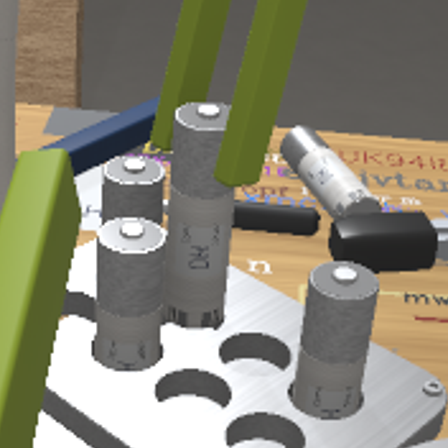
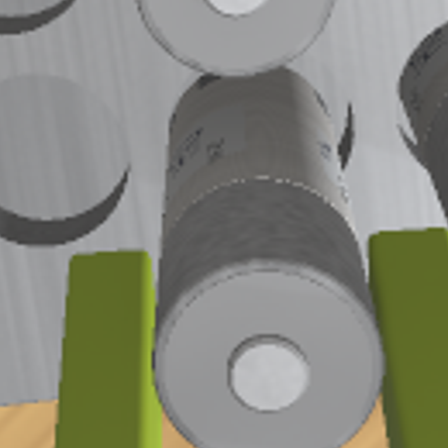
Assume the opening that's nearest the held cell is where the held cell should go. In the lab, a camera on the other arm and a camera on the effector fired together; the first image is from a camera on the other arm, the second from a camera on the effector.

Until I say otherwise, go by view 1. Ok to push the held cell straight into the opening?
Yes. It's lined up and straight, so guide it straight in.
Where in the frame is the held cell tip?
[192, 312]
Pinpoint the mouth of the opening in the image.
[189, 315]
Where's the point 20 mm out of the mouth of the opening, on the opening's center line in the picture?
[195, 241]
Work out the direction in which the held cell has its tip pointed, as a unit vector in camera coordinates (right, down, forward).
[-0.06, 0.91, 0.41]
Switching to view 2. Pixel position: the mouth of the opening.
[260, 132]
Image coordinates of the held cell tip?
[250, 137]
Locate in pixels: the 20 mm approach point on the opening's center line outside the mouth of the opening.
[267, 204]
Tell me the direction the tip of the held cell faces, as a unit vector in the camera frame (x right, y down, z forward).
[0.09, -0.30, 0.95]
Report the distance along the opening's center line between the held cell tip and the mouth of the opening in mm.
1.4 mm
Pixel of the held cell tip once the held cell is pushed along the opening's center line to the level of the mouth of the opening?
[249, 132]
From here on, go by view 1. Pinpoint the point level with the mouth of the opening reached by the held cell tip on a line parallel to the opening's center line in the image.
[192, 316]
